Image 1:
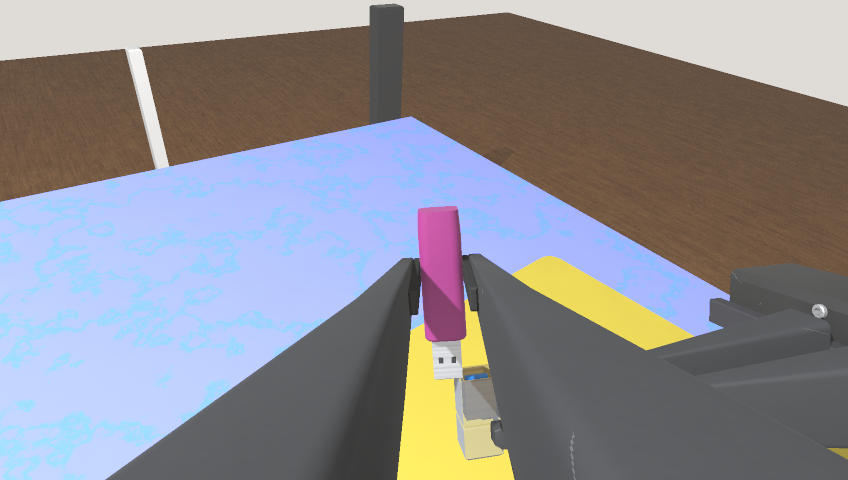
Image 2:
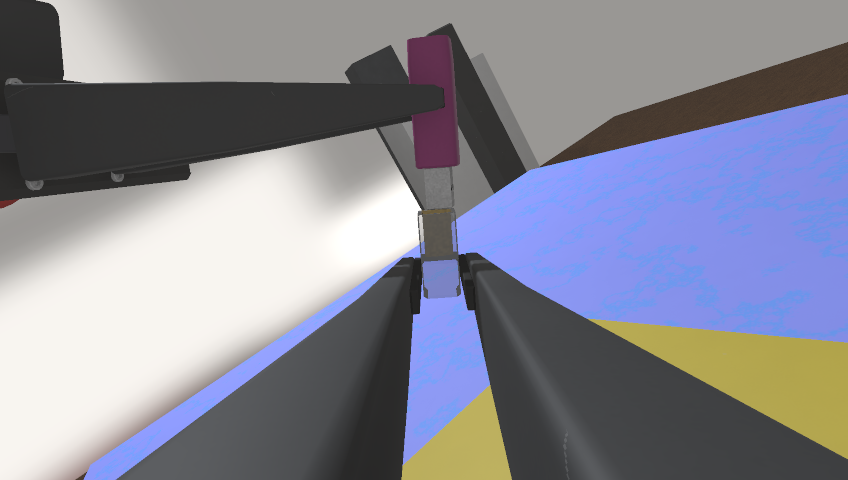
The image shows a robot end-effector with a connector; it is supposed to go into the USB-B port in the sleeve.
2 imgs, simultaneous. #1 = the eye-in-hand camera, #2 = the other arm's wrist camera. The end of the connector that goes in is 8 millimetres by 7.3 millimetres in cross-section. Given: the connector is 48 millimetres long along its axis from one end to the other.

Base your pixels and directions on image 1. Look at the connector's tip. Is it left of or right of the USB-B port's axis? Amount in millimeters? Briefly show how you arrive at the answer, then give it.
Leading end at [448, 373], USB-B port at [476, 373]
Gap along the axis ≈ 0.2 mm
Pushed straight in, it lands at [448, 374]
Its miss has a component of 27.8 px left
Scale that way ≈ 3.5 px/mm
Offset = 27.8 / 3.5 = 7.9 mm
Answer: Left, 7.9 mm
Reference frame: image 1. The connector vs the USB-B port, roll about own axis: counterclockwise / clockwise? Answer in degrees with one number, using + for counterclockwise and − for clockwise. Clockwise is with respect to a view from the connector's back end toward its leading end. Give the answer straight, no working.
-10
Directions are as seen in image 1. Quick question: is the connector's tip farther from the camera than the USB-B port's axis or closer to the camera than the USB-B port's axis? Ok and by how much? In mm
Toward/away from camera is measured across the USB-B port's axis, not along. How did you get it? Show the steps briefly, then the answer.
Image 1: leading end at [448, 373], USB-B port at [476, 373]
Image 2: leading end at [441, 207], USB-B port at [436, 211]
Let g be the gap along the axis, d the offset away from image 1's camera, and s the offset to the right in image 1
s ≈ -7.9 mm
In image 1 it looks 0.1 mm out along the axis: 0.91 g + 0.41 d + 0.01 s = 0.1
In image 2 it looks 1.6 mm across the axis (right is positive): 0.98 d - 0.2 s = 1.6
Solving: g = 0.2 mm, d = 0.0 mm
Answer: 0.0 mm
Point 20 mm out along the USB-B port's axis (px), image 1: [472, 305]
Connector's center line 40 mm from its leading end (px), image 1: [439, 236]
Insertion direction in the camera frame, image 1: [0.07, 0.98, 0.17]
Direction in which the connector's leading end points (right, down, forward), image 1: [0.07, 0.98, 0.17]
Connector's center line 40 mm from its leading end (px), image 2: [431, 67]
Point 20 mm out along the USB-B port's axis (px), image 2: [430, 139]
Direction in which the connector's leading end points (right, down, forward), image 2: [0.08, 0.98, 0.17]
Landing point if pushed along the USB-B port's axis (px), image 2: [441, 208]
